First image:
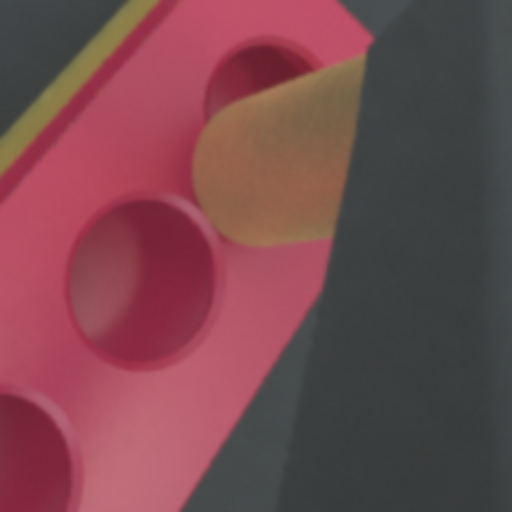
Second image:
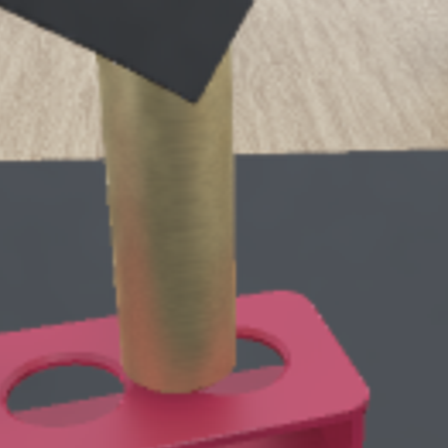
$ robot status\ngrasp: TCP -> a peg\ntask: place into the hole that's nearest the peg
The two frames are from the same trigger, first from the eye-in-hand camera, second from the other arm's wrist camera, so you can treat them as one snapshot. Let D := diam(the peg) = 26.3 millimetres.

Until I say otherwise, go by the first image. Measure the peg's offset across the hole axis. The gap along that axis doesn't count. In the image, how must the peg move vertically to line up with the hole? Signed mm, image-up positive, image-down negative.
+9.7 mm
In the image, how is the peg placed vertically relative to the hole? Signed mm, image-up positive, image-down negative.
-9.7 mm
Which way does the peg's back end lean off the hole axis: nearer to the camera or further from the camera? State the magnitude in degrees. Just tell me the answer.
0.0°
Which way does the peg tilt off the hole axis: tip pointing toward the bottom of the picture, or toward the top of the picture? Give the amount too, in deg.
0.0°
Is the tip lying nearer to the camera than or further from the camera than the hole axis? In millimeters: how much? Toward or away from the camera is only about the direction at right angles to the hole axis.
8.9 mm nearer
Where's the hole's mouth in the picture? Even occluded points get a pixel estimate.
(274, 111)
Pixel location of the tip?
(254, 172)
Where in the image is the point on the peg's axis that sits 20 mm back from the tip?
(306, 159)
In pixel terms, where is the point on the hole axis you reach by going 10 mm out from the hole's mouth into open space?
(299, 102)
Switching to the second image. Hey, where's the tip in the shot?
(180, 365)
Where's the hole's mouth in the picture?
(229, 358)
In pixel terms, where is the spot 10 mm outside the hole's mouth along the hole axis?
(229, 323)
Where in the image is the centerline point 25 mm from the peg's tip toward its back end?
(175, 272)
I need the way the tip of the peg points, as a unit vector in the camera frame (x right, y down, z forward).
[-0.05, 0.85, 0.53]
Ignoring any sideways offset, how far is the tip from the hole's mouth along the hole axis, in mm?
2.7 mm
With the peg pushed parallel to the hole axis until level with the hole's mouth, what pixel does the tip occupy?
(180, 375)
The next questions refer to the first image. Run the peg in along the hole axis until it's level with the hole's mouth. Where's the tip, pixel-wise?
(247, 174)
